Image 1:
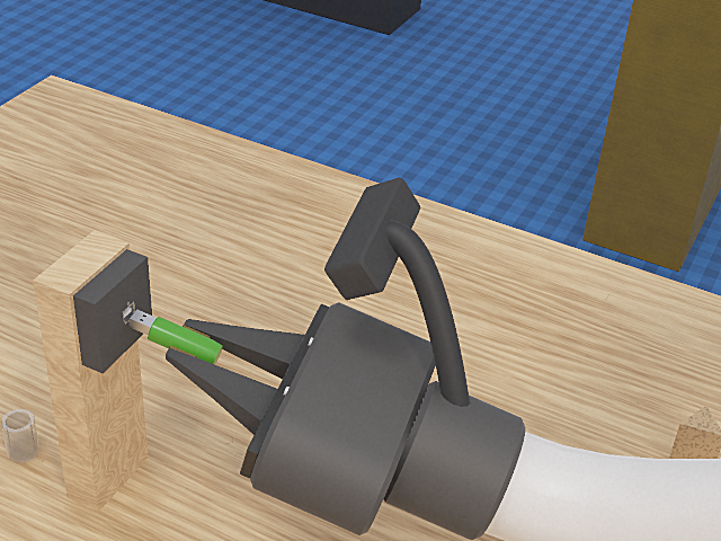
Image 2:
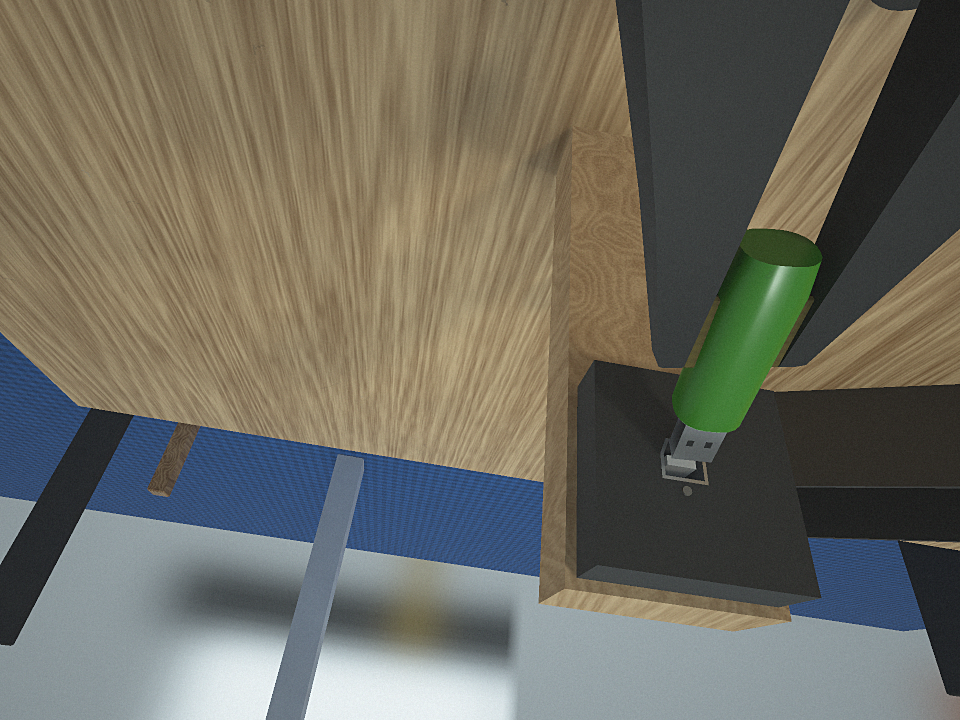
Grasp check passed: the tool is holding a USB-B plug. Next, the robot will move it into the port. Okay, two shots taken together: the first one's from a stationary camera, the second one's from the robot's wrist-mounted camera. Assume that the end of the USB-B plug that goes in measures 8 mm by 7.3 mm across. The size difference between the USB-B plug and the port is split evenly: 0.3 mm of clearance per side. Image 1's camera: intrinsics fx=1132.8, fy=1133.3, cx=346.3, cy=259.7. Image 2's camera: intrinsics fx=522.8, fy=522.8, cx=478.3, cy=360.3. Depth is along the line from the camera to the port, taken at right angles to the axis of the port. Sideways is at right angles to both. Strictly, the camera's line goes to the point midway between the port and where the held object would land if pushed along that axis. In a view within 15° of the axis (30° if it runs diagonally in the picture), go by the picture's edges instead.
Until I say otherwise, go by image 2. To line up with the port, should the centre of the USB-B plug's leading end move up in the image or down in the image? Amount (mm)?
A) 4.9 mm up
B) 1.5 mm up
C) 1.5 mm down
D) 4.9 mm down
C

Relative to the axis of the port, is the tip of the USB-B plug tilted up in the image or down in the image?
Down

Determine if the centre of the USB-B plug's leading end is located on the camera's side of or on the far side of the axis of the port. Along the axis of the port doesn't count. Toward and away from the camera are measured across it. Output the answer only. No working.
Far side
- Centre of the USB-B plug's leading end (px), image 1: (132, 318)
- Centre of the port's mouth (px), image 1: (128, 313)
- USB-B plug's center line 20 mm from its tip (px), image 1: (167, 334)
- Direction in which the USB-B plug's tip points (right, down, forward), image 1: [-0.92, -0.39, 0.07]
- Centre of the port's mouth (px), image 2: (683, 460)
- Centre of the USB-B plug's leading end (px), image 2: (688, 447)
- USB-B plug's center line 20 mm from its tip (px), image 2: (718, 381)
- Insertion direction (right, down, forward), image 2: [-0.15, 0.53, 0.84]
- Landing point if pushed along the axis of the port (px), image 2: (683, 450)
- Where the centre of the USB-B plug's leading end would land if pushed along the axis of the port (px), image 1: (128, 317)

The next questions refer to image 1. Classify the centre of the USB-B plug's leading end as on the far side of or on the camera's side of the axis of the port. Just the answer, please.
Far side

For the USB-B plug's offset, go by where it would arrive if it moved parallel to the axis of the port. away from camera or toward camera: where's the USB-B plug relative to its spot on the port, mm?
away from camera, 1.5 mm
